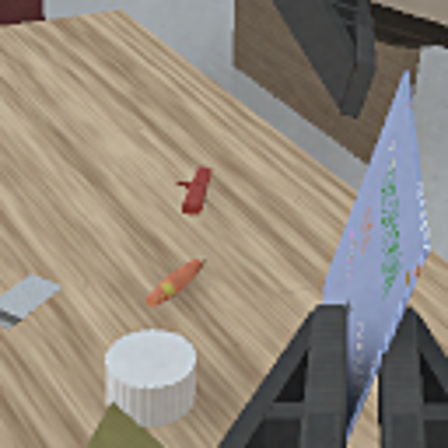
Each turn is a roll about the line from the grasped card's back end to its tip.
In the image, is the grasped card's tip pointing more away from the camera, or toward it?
Away

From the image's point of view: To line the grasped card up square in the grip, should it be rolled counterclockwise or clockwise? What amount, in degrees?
19° counterclockwise

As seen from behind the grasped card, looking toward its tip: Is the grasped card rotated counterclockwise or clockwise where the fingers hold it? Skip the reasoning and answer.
Clockwise
